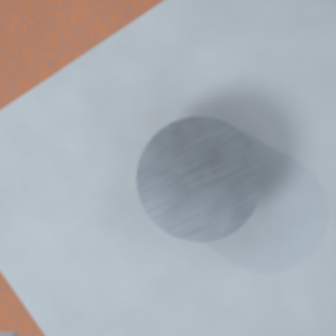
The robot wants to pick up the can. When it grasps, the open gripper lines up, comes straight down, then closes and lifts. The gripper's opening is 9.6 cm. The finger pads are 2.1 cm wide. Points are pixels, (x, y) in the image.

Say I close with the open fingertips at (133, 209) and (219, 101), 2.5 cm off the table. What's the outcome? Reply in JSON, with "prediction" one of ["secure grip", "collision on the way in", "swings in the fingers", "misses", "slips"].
{"prediction": "secure grip"}
